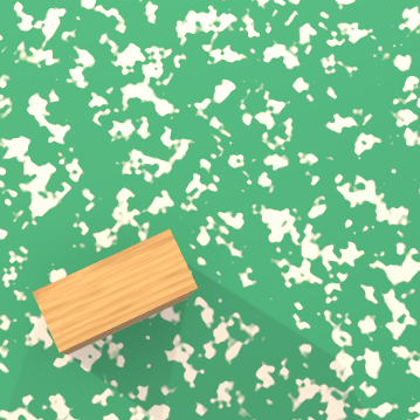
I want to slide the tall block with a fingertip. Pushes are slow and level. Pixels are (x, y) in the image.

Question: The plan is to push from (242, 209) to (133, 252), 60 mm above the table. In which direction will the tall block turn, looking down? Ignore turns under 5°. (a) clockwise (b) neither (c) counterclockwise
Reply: c
